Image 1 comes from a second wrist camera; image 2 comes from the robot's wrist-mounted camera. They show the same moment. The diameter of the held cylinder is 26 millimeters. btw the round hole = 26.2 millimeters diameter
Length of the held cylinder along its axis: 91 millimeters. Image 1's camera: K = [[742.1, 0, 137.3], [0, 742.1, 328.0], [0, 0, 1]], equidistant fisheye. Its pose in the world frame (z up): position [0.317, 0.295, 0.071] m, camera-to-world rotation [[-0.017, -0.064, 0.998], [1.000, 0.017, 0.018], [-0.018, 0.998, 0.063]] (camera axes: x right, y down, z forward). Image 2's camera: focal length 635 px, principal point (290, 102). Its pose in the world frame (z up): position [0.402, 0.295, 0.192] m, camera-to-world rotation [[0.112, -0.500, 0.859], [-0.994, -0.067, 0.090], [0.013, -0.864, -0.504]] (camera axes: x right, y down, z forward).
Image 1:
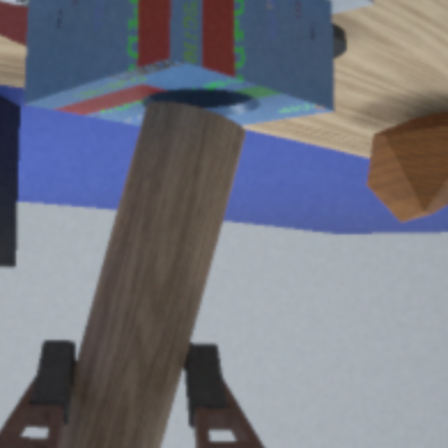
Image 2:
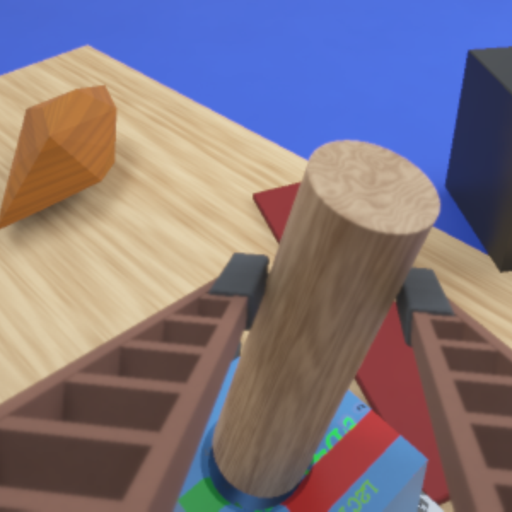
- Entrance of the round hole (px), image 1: (200, 103)
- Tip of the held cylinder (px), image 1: (196, 120)
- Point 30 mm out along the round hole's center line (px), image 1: (199, 221)
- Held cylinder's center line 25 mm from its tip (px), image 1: (170, 215)
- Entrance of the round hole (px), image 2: (257, 454)
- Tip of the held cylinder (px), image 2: (261, 444)
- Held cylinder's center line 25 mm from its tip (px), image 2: (285, 389)
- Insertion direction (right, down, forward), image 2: [-0.01, 0.86, 0.50]
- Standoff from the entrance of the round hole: 4.4 mm
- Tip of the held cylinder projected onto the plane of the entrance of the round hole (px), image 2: (261, 454)
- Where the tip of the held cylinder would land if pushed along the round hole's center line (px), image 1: (196, 103)
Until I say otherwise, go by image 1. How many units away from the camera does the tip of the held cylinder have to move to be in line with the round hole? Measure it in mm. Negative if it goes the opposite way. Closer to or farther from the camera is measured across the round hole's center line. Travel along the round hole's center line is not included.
0.1
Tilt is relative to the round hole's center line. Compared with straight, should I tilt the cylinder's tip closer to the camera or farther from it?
Closer to the camera.
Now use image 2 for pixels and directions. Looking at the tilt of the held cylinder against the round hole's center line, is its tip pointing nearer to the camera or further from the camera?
Further
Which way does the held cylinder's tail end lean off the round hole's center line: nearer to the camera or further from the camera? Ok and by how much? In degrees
2.9° nearer
